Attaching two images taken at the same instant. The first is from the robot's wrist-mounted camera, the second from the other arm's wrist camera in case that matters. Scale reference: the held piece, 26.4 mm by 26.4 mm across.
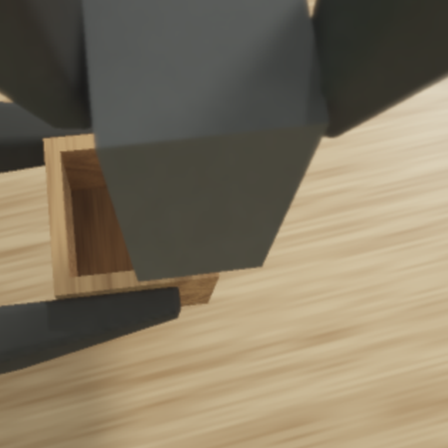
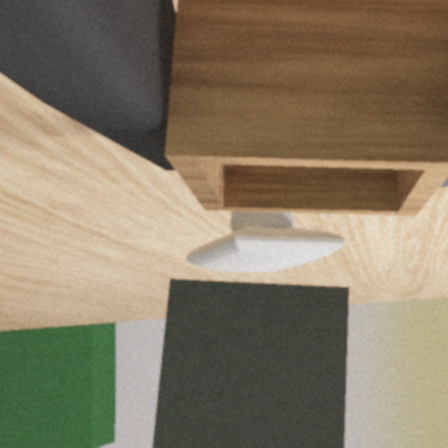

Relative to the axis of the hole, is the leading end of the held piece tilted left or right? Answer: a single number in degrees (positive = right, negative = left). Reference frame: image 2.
1
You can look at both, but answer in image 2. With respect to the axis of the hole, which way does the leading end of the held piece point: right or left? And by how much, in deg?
1 degree right
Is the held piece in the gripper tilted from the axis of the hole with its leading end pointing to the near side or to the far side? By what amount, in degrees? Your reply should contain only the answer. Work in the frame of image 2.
3 degrees to the far side
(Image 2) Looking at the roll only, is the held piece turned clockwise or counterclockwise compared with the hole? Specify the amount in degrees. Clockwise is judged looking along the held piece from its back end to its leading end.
0 degrees
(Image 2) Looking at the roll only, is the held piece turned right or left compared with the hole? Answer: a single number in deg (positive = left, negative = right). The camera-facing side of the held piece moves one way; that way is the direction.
0
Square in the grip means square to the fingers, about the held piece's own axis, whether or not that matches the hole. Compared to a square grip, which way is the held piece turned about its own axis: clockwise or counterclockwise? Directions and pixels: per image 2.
Counterclockwise
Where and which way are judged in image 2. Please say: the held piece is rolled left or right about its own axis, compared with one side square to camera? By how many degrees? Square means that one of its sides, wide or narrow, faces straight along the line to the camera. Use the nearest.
3 degrees left
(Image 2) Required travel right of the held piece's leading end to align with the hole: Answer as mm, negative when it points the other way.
7
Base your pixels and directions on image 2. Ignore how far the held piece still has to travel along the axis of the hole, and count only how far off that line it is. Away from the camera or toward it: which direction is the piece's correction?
Toward the camera.
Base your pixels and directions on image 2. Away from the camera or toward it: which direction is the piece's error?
Away from the camera.
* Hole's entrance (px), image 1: (129, 206)
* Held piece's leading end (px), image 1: (193, 213)
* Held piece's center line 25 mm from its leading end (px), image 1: (194, 182)
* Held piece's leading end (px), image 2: (264, 293)
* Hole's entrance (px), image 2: (311, 190)
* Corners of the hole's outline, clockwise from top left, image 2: (197, 163), (425, 169), (398, 211), (223, 207)
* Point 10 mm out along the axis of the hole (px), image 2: (309, 256)
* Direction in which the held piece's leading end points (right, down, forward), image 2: [0.04, -0.95, 0.30]
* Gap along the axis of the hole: 15 mm
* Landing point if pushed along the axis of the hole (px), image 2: (267, 206)
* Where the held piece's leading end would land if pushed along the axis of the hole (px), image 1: (189, 230)
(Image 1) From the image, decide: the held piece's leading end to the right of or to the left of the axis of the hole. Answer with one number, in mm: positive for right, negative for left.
14
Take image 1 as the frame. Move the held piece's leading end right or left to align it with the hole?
Left
